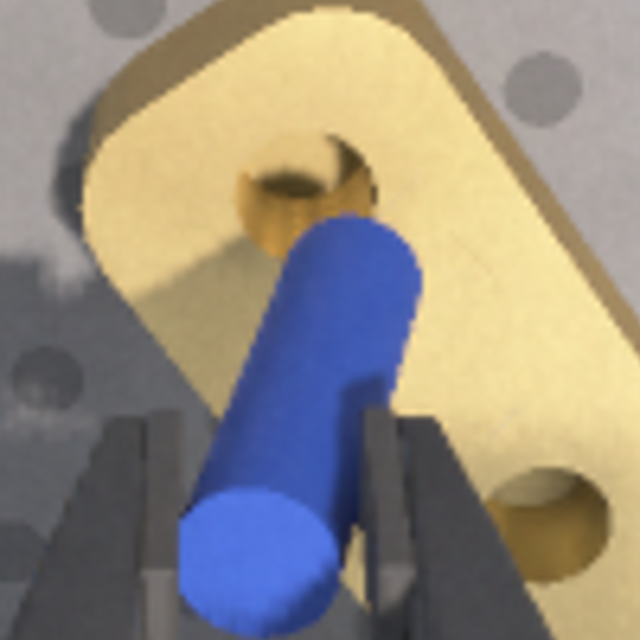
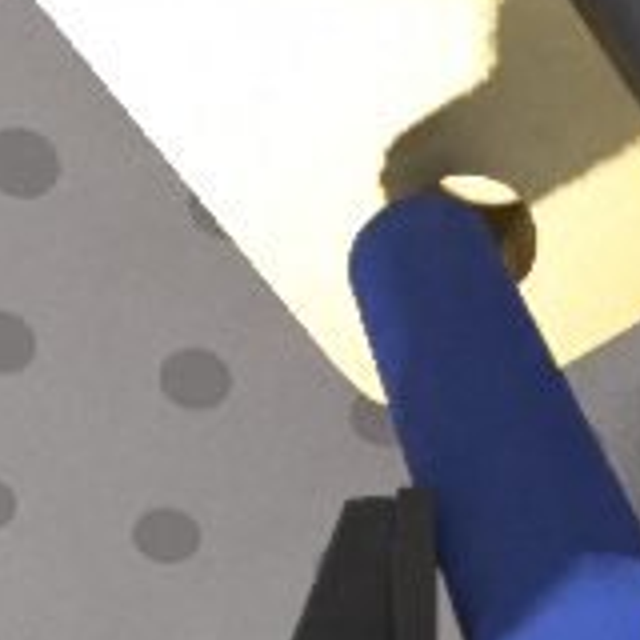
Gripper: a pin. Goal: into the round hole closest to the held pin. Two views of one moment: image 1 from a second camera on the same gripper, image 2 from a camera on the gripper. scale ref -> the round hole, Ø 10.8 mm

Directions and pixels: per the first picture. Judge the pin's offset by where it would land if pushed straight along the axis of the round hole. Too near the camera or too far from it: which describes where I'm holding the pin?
Too far from it.
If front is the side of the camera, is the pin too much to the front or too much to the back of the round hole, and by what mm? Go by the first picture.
Too much to the back, 3.1 mm.
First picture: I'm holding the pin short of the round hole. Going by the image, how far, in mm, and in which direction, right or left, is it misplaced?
3.0 mm, right
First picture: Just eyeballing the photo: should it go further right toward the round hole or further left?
It should go further left.
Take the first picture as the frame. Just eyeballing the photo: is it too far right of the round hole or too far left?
It's too far right.
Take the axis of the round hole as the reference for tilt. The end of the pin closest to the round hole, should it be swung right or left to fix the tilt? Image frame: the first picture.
It should be swung left.
